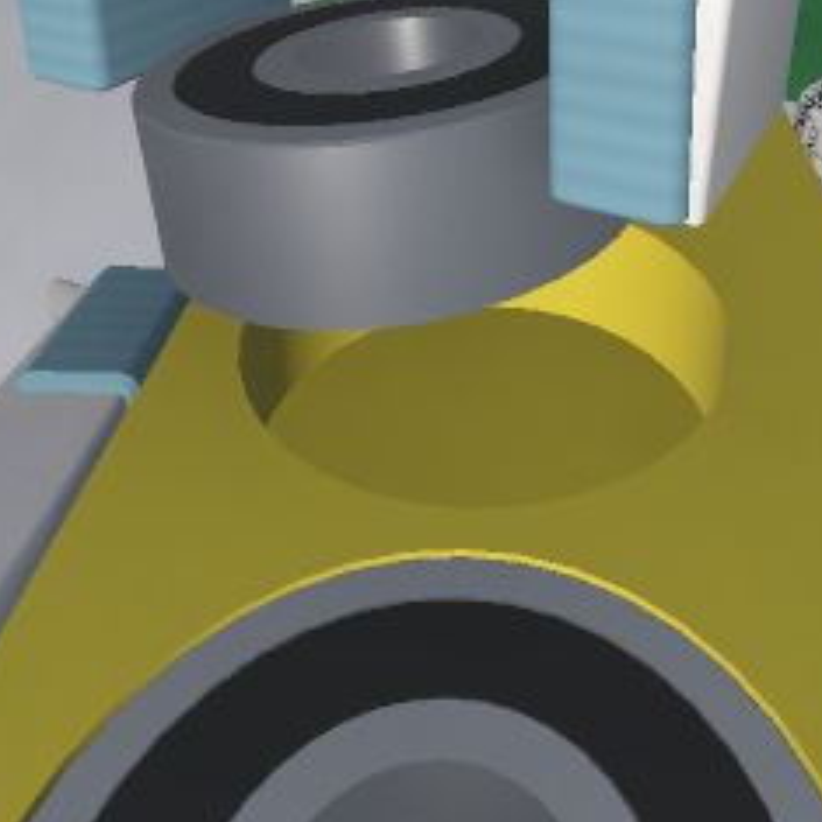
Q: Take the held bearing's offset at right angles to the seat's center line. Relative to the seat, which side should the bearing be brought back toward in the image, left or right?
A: Right
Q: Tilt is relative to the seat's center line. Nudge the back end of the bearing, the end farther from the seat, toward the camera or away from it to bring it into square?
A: Toward the camera
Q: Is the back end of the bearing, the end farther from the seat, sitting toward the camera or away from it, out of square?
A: Away from it
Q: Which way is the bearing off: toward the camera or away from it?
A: Away from the camera, 5 mm.
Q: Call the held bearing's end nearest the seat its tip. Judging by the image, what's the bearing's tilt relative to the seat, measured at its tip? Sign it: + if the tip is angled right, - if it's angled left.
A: 6°
